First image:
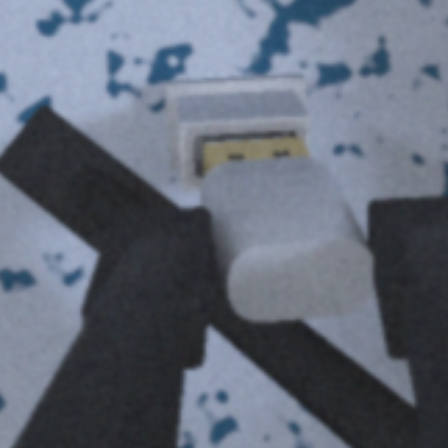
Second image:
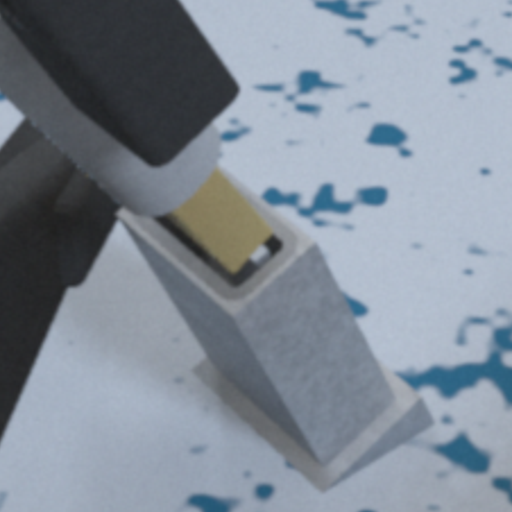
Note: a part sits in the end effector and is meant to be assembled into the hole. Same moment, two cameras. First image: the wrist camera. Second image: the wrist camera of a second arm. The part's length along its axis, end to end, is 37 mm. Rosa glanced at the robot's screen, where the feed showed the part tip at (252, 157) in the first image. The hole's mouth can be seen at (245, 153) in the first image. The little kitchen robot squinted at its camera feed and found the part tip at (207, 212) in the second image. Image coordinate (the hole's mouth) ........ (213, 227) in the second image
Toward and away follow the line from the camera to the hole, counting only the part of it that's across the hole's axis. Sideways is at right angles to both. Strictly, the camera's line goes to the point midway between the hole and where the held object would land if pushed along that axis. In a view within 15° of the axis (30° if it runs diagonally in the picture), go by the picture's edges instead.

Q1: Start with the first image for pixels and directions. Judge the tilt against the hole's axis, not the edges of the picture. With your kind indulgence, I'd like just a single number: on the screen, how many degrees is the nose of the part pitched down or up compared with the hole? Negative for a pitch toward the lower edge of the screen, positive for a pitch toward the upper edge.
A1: +9°
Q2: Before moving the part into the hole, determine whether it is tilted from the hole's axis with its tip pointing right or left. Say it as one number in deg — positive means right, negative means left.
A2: -5
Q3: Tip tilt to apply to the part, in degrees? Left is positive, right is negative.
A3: -5°
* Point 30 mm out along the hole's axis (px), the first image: (260, 205)
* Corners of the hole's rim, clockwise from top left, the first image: (192, 135), (296, 129), (298, 171), (194, 177)
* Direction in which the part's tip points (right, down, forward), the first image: [-0.15, -0.34, 0.93]
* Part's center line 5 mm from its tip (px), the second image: (179, 182)
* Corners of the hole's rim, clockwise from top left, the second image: (142, 210), (192, 168), (287, 245), (235, 291)
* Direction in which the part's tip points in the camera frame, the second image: [0.28, 0.52, 0.81]
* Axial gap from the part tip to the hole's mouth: 2.6 mm
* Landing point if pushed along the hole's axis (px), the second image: (218, 231)
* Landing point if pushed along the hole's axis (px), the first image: (251, 153)
